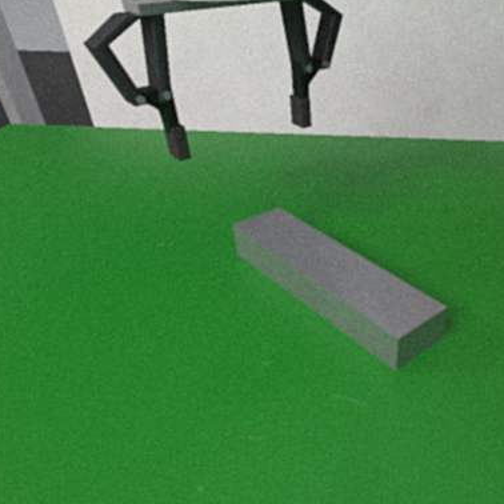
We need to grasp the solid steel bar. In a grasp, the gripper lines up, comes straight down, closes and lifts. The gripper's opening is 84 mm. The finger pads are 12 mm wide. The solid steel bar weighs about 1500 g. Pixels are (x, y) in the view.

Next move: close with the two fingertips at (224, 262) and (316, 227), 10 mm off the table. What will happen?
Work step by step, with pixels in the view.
Way in: clear.
The fingers overlap it by 16 mm from their tips.
Width at the pads: 43 mm
Once gripped, the pads press on it head-on.
Weight: about 1500 g
Center of mass: (328, 277), 68 mm horizontally from the middle of where it's gripped
That's more twist than the pads can resist.
Answer: It swings in the fingers, since they grip too far from its center of mass.
